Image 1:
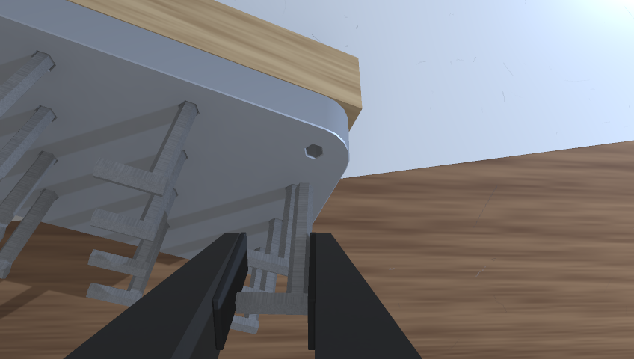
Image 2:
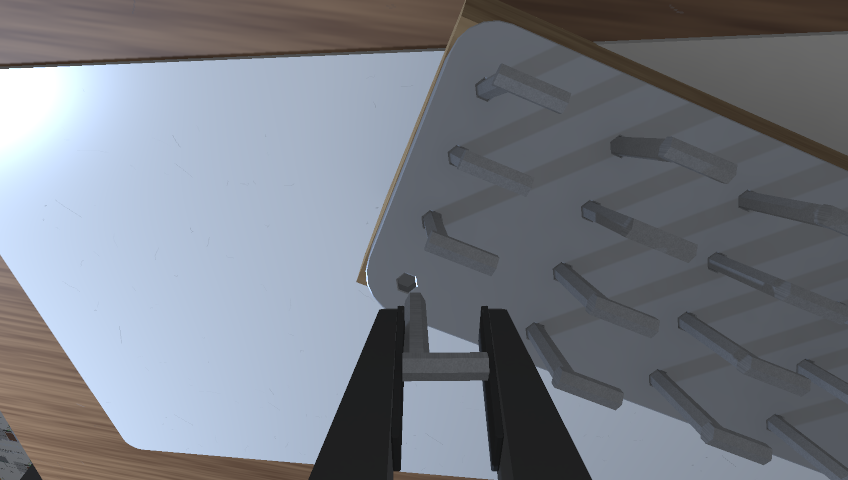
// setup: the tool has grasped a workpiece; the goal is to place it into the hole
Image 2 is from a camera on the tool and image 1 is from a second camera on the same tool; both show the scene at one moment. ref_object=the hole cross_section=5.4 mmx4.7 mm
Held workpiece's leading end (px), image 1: [304, 187]
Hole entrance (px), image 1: [314, 151]
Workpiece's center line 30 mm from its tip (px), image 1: [298, 281]
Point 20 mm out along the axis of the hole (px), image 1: [310, 200]
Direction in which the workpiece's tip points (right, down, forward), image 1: [0.02, -0.66, 0.75]
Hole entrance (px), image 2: [406, 283]
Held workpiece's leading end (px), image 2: [415, 300]
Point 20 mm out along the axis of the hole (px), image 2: [407, 306]
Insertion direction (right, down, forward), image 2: [-0.04, -0.19, 0.98]
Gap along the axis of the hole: 15.4 mm
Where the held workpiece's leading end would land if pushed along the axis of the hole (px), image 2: [414, 283]
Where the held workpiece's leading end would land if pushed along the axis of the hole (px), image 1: [307, 151]
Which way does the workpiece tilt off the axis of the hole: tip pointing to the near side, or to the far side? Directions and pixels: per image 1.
Far side
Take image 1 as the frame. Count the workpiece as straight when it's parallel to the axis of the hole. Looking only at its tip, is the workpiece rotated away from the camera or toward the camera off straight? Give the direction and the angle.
Away from the camera, 2°
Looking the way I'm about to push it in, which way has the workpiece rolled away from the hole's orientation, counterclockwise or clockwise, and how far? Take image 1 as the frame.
Counterclockwise, 22°.
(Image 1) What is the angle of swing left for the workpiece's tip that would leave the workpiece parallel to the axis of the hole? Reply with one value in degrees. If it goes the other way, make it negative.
-1
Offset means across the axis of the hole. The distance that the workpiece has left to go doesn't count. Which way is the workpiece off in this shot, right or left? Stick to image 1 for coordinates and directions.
It's off to the left.
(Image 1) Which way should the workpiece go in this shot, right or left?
It should go right.
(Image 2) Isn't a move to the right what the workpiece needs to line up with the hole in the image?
No
